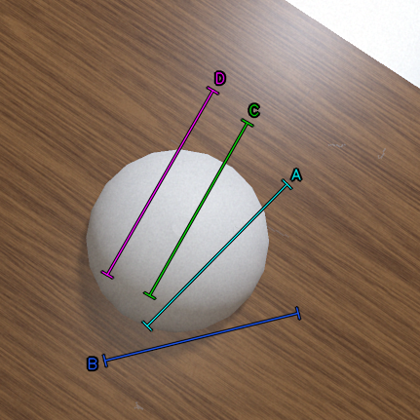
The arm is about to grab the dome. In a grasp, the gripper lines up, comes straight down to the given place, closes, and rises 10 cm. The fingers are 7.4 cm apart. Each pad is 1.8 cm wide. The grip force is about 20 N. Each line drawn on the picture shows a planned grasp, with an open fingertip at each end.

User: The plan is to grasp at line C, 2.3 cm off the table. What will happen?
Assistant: A finger hits the dome on the way in.
